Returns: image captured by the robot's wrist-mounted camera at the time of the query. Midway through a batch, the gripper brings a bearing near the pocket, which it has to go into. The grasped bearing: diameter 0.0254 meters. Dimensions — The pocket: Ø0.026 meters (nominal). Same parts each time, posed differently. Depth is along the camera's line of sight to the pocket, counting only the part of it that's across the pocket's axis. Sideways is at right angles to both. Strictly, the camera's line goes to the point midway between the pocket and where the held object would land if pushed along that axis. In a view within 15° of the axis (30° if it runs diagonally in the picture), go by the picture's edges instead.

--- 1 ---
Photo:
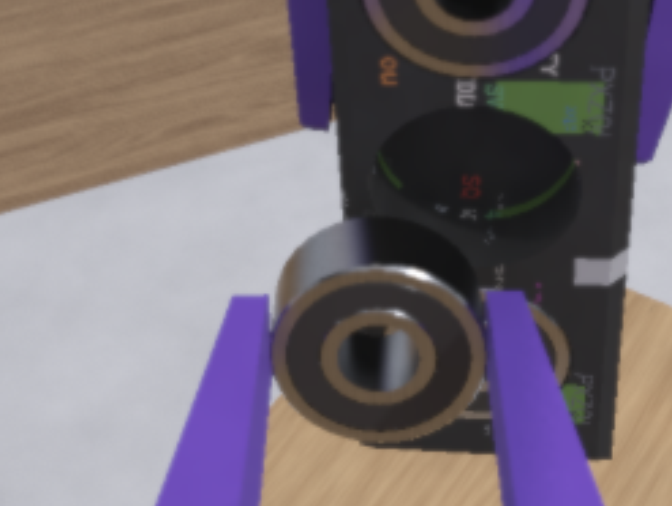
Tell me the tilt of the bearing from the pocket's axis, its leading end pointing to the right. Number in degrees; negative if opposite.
-4.4
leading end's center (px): (377, 304)
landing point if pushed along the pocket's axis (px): (383, 255)
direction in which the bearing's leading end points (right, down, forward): [0.05, -0.42, 0.91]
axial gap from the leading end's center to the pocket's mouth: 8.6 mm

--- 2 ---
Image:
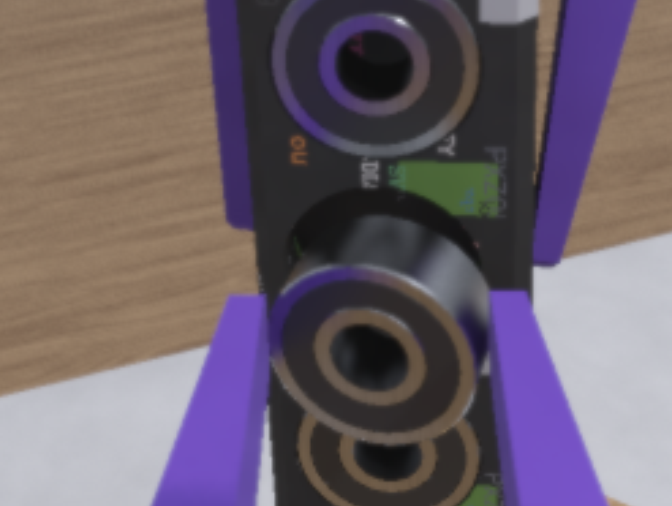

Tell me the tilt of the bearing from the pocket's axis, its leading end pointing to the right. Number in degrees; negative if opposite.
9.6
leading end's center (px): (392, 305)
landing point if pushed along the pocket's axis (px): (397, 269)
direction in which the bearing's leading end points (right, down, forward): [0.31, -0.40, 0.86]
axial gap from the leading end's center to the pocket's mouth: 7.9 mm

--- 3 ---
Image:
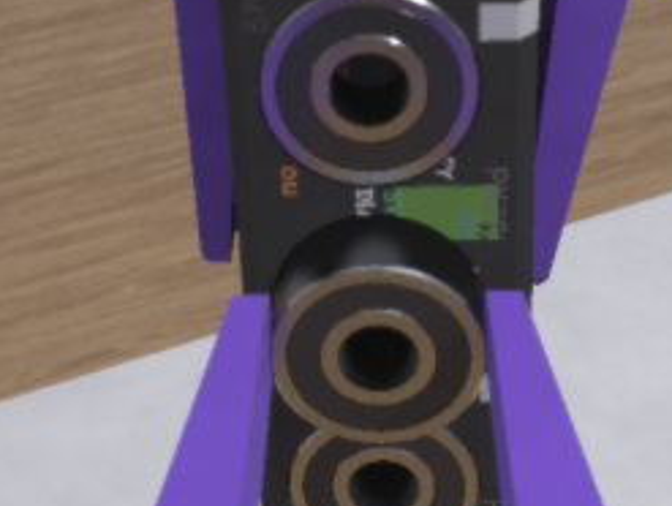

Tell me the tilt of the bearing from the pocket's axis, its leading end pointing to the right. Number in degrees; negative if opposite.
0.1
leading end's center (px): (377, 304)
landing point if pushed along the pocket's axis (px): (377, 303)
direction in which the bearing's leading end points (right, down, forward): [0.05, -0.42, 0.91]
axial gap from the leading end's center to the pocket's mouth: 0.2 mm

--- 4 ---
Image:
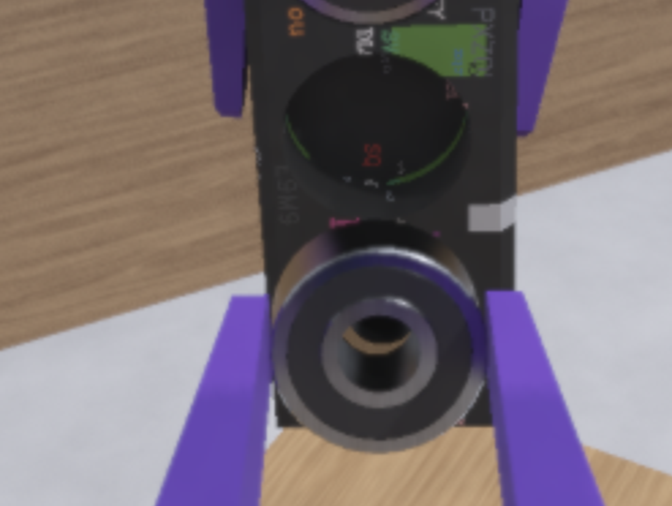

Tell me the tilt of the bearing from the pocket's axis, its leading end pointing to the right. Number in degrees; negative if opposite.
-2.8
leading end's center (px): (374, 317)
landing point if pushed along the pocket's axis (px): (374, 212)
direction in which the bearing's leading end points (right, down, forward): [0.01, -0.19, 0.98]
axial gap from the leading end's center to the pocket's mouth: 24.3 mm

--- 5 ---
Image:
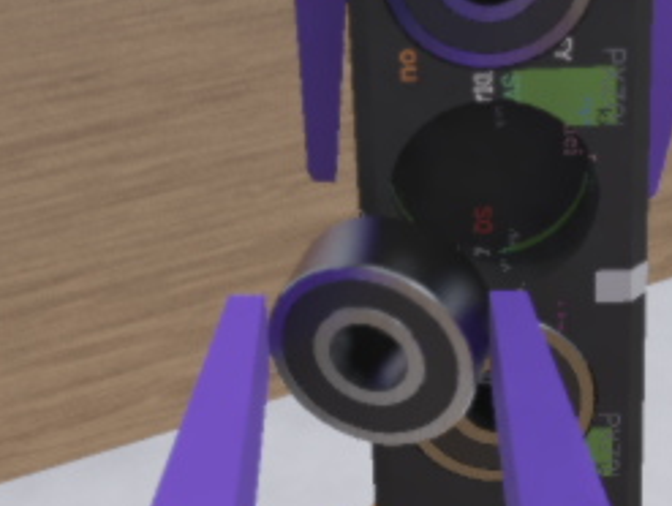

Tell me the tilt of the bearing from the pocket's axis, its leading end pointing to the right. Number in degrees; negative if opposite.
16.7
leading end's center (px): (393, 305)
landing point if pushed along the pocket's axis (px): (392, 282)
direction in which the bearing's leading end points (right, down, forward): [0.34, -0.40, 0.85]
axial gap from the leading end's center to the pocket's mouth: 5.8 mm

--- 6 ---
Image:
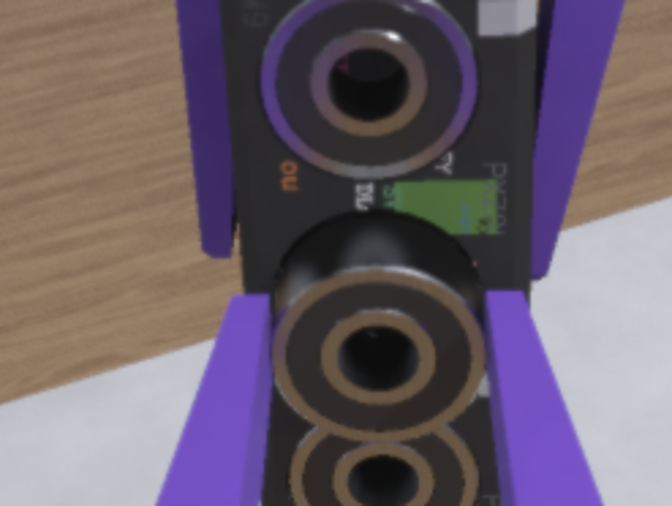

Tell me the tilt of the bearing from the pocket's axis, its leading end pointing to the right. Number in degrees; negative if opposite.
-0.1
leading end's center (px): (377, 304)
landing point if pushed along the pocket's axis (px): (377, 298)
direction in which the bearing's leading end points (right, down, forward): [0.05, -0.42, 0.91]
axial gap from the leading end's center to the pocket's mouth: 1.3 mm

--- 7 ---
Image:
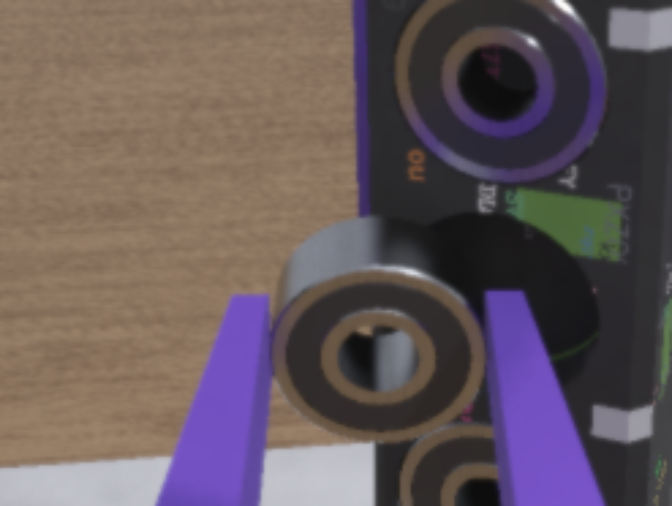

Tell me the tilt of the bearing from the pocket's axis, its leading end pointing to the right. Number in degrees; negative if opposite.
-20.1
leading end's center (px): (377, 304)
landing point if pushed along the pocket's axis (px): (390, 286)
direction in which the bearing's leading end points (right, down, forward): [0.05, -0.42, 0.91]
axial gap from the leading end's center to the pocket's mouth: 4.6 mm

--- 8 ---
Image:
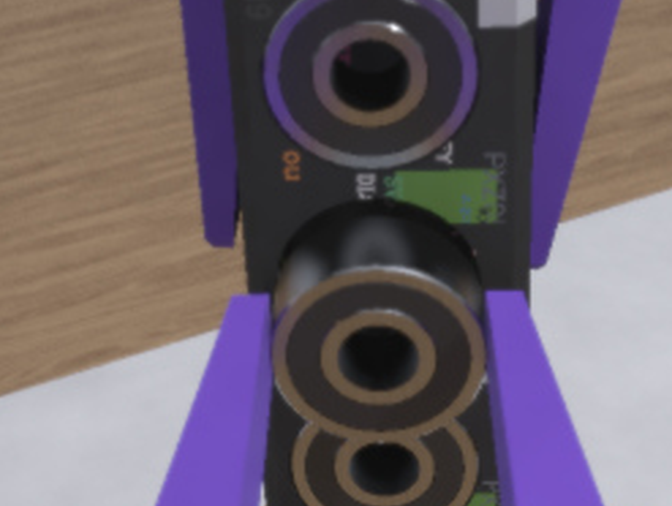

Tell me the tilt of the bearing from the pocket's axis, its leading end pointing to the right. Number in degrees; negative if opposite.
0.0
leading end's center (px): (377, 304)
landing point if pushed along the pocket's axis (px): (377, 286)
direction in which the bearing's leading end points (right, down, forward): [0.05, -0.42, 0.91]
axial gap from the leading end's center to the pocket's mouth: 3.8 mm
